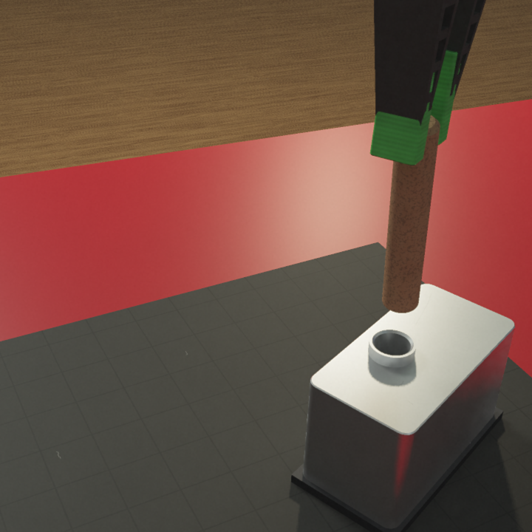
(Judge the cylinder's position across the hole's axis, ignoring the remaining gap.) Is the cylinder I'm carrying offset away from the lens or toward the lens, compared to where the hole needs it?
It's offset away from the lens.
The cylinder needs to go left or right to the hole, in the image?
Left
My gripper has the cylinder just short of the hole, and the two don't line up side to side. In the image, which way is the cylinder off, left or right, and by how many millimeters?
Right, 1 mm
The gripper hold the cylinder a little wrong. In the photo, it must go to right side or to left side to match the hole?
Left side
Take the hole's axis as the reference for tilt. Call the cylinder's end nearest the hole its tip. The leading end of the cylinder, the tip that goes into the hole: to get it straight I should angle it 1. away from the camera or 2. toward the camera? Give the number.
2
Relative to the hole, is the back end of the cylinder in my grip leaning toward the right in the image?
No
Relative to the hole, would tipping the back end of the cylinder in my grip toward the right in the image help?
Yes
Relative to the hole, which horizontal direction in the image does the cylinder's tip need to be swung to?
Left
